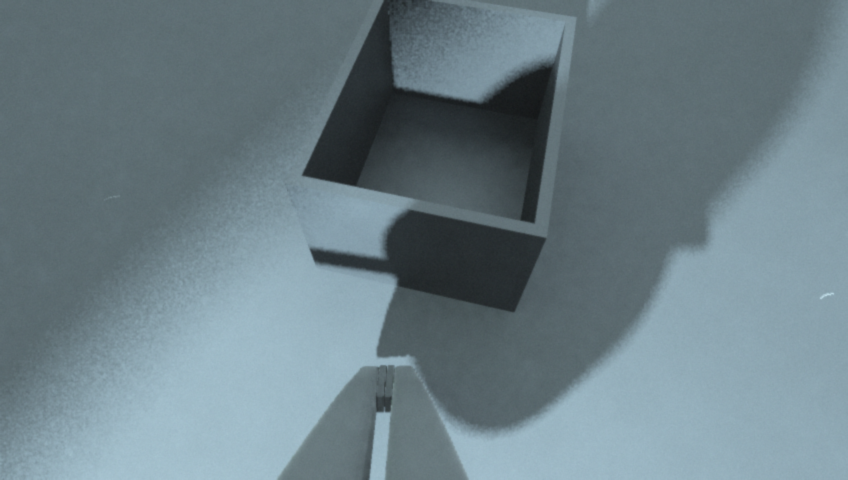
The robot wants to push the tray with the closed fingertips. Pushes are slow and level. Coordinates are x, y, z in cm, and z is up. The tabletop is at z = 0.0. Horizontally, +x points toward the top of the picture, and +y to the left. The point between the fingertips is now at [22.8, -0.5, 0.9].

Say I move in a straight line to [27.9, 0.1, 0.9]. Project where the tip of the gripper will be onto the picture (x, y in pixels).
[378, 244]

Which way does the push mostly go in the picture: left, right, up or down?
up

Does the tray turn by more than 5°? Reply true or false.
true

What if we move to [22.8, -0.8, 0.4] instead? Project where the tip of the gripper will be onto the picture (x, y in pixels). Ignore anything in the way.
[396, 376]

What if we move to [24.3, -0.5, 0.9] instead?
[388, 330]
